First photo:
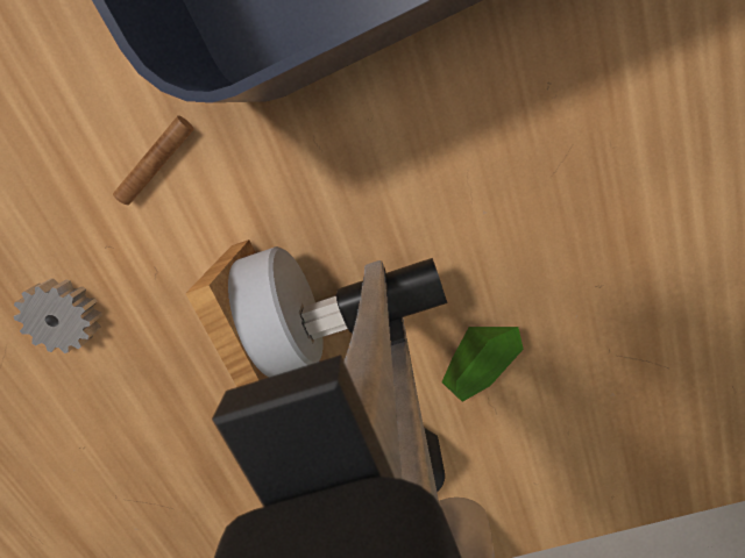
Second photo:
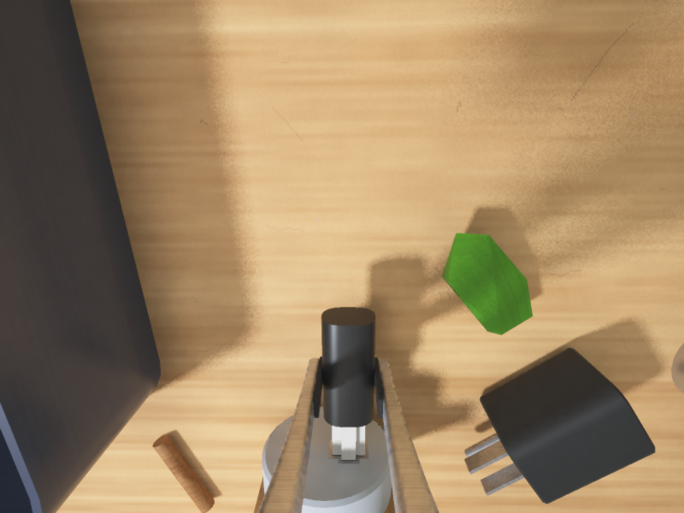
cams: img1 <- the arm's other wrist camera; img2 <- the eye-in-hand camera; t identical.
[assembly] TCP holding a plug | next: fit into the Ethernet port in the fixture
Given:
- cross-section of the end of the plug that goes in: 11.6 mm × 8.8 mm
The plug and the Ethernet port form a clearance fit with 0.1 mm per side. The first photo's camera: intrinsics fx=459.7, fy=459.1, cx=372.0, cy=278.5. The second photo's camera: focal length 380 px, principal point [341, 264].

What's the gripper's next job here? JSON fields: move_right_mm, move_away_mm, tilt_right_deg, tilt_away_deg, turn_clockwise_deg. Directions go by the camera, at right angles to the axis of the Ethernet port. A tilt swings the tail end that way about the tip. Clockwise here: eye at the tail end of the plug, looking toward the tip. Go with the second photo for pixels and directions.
{"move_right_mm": 0.0, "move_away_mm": 0.0, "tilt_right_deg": 0, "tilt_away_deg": 0, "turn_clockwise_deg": 0}
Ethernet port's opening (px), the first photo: [307, 323]
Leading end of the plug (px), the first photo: [307, 323]
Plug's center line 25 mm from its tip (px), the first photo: [368, 303]
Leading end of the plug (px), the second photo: [348, 448]
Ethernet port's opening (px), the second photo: [348, 448]
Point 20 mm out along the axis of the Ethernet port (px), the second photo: [348, 402]
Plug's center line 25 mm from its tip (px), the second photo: [348, 390]
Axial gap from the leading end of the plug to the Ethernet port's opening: 0.2 mm
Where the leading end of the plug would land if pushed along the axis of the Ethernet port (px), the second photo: [348, 448]
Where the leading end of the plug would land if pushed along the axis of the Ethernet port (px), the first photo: [307, 323]
